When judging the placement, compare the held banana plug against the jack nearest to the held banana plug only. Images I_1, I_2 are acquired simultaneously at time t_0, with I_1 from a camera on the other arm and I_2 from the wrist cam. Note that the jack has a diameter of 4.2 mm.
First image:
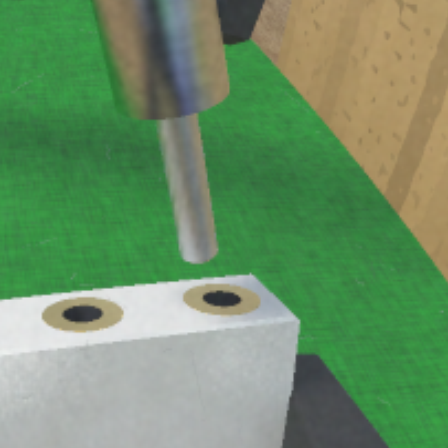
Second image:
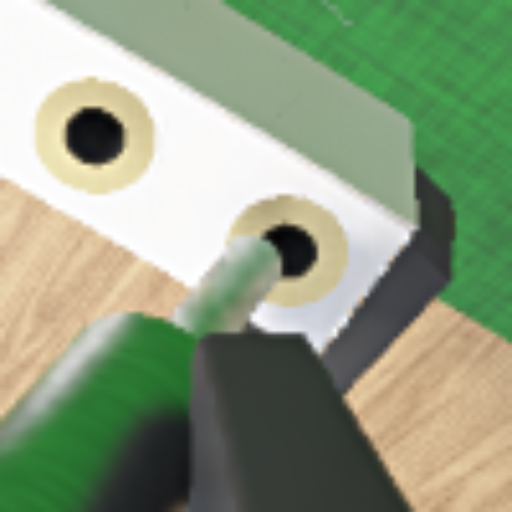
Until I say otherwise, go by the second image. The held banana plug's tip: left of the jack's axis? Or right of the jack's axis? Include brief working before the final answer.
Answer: Tip at [256, 258], jack at [287, 251]
Gap along the axis ≈ 4.9 mm
Pushed straight in, it lands at [260, 226]
Its miss has a component of 29.3 px left
Scale that way ≈ 14.76 px/mm
Offset = 29.3 / 14.76 = 2.0 mm
Answer: left
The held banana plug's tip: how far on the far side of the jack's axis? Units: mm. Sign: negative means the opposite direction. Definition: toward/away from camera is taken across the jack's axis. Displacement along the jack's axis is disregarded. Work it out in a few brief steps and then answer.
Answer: The second image: tip at [256, 258], jack at [287, 251]
The first image: tip at [199, 256], jack at [221, 299]
Let g be the gap along the axis, d the offset away from the second image's camera, and s the offset to the right in the second image
s ≈ -2.0 mm
In the second image it looks 0.7 mm out along the axis: 0.44 g + 0.9 d + 0.02 s = 0.7
In the first image it looks 4.3 mm out along the axis: 0.92 g - 0.26 d + 0.3 s = 4.3
Solving: g = 4.9 mm, d = -1.6 mm
Answer: -1.6
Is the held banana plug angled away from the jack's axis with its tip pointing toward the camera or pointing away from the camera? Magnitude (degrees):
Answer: 3° toward
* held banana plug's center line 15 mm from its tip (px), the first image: [177, 125]
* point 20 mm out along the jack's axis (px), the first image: [229, 112]
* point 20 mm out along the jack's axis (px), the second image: [271, 404]
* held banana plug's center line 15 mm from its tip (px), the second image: [168, 370]
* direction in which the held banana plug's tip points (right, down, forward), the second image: [0.46, -0.48, 0.75]
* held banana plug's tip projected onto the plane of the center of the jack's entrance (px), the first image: [198, 299]
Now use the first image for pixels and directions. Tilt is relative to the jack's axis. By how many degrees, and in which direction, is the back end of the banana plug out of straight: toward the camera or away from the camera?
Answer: 14°, toward the camera
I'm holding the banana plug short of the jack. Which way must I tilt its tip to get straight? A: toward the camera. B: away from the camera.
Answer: A
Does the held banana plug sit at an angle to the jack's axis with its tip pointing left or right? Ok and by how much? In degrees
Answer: 9° right
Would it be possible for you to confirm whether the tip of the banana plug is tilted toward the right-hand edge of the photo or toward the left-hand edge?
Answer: It is tilted toward the right-hand edge.
